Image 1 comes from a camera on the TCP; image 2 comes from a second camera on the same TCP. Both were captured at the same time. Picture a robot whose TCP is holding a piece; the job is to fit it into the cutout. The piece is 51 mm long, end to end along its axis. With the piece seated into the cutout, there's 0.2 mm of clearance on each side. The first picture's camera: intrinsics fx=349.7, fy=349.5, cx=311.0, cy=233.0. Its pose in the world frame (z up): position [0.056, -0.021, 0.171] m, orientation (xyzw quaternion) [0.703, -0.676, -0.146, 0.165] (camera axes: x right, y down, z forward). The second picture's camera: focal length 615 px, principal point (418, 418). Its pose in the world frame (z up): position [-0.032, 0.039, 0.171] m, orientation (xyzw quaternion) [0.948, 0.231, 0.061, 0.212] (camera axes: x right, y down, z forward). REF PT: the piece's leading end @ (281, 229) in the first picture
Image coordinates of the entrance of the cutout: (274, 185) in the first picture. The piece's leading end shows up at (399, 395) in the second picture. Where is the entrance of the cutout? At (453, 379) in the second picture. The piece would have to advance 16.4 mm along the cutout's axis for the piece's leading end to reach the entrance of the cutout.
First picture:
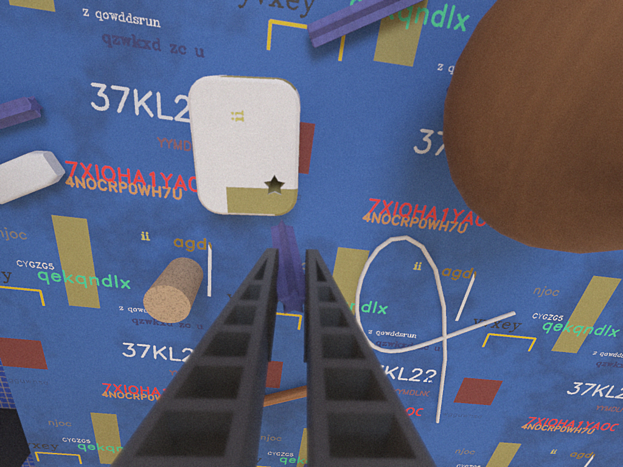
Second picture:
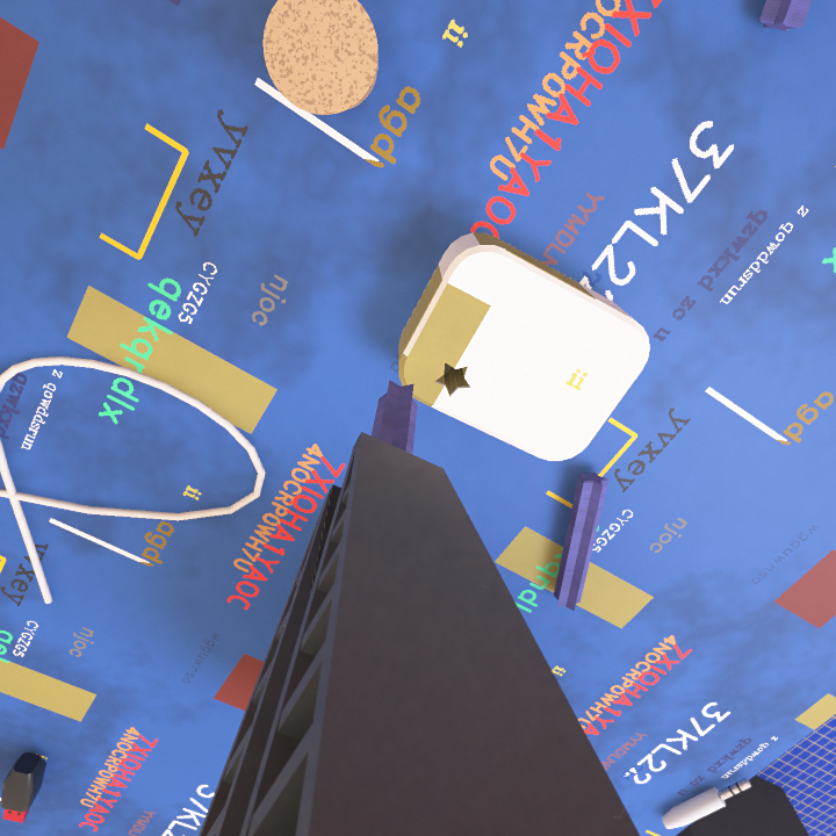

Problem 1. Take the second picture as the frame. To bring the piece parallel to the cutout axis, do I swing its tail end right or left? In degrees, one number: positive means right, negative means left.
4
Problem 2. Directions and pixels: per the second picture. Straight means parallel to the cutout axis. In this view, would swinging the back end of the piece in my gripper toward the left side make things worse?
Yes
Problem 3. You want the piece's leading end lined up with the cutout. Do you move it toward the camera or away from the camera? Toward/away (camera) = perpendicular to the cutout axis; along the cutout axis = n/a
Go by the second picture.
Away
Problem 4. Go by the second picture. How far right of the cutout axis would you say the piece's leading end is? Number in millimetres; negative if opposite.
-13.9
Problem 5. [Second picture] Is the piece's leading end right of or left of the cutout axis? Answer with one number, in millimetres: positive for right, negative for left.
-13.9
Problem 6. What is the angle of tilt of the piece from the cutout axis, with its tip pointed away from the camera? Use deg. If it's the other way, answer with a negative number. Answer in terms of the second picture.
-6
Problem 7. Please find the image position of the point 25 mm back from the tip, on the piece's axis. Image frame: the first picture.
(286, 259)
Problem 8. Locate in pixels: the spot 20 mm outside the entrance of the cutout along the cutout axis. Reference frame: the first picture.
(270, 201)
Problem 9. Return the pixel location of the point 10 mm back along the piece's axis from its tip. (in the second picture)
(395, 417)
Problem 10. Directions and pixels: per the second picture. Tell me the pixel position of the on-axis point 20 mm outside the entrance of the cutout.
(459, 411)
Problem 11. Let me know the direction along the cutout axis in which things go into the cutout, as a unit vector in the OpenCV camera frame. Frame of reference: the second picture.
[-0.02, -0.43, 0.90]
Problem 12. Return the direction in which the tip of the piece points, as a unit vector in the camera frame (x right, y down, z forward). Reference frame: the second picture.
[0.05, -0.53, 0.85]
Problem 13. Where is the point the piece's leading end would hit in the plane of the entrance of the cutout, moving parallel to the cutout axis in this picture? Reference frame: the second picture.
(399, 370)
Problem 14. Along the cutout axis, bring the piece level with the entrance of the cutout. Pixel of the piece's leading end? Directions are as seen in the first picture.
(283, 214)
